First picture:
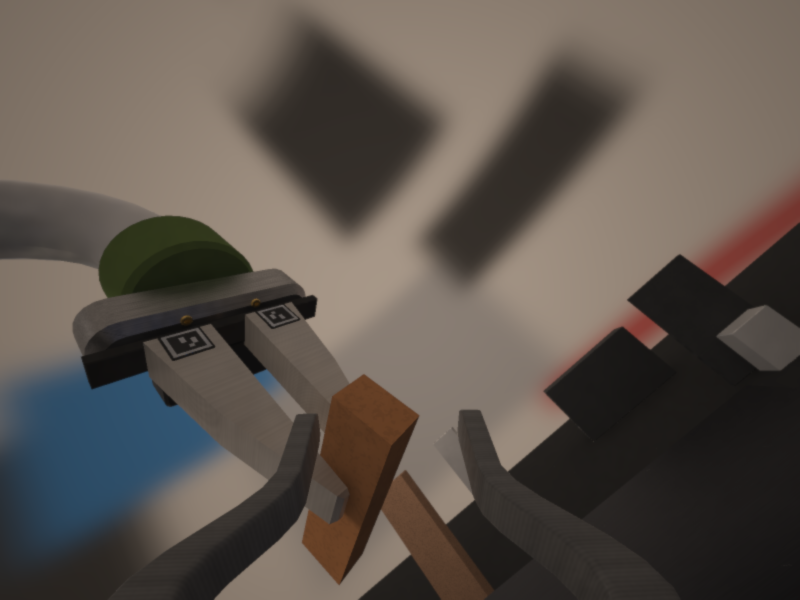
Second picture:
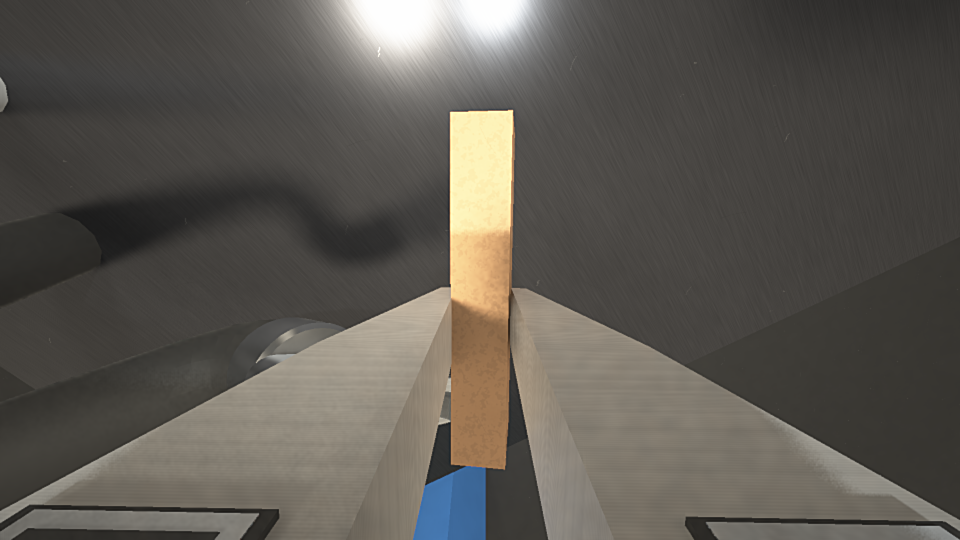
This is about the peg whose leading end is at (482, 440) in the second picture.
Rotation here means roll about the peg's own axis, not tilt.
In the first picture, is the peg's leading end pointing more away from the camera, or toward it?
Toward
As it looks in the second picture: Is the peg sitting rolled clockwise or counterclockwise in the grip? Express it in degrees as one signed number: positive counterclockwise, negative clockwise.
-6
